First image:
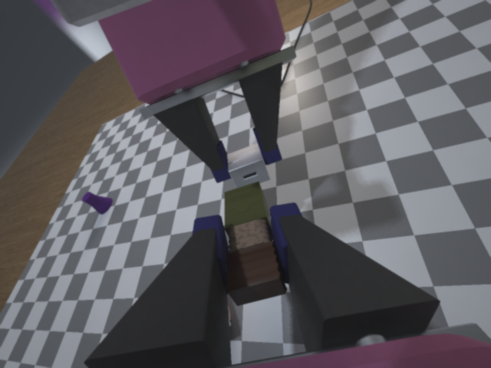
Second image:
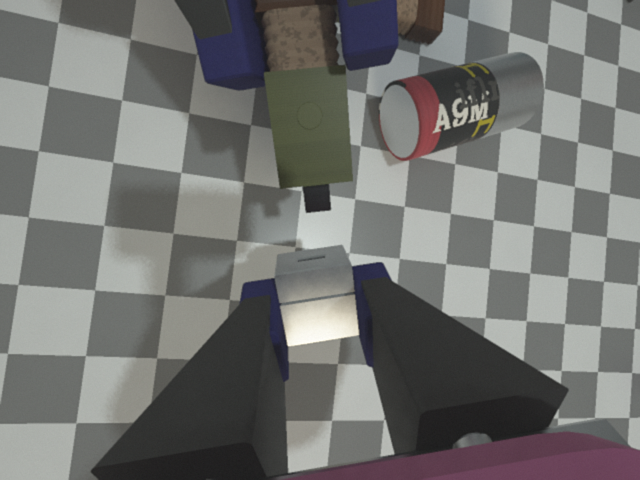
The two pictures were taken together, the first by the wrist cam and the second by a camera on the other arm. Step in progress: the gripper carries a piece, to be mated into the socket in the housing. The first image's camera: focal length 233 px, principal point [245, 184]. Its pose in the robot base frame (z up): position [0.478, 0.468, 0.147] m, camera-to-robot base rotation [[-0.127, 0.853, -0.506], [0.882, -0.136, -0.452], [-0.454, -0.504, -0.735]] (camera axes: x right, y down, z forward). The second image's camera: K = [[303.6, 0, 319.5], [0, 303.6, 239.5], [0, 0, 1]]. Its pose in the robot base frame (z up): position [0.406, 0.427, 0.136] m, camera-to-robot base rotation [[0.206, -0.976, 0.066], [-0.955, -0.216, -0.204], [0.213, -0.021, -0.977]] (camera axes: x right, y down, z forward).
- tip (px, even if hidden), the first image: [244, 187]
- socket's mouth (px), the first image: [249, 175]
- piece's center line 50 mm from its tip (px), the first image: [254, 270]
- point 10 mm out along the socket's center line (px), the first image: [251, 184]
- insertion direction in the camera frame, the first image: [-0.09, -0.52, 0.85]
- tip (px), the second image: [318, 211]
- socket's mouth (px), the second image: [311, 257]
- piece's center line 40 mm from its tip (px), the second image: [300, 38]
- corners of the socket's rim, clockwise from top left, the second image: [297, 258], [324, 254], [325, 257], [297, 261]
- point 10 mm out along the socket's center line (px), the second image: [306, 224]
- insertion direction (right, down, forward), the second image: [0.13, 0.93, 0.33]
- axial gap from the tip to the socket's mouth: 13.9 mm
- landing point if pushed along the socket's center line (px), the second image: [324, 259]
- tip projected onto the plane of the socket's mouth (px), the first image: [242, 174]

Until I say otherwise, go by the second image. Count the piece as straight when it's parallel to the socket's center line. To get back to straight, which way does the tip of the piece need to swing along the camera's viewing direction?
Away from the camera

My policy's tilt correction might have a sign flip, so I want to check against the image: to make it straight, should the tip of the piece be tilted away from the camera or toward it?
The tip should be tilted away from the camera.

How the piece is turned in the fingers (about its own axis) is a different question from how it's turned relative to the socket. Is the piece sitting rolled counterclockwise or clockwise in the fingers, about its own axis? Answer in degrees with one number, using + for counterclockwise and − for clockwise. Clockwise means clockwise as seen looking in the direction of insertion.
12

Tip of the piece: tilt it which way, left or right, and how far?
2° to the right

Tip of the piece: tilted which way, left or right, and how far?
2° to the left

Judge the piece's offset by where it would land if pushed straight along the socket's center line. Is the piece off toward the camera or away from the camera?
toward the camera

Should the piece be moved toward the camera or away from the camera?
away from the camera

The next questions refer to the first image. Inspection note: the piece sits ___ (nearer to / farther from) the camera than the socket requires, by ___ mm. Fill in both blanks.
Nearer to, 1.9 mm

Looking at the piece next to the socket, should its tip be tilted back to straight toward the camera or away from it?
Its tip should be tilted back away from the camera.

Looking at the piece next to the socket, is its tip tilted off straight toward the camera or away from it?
Its tip is tilted off toward the camera.
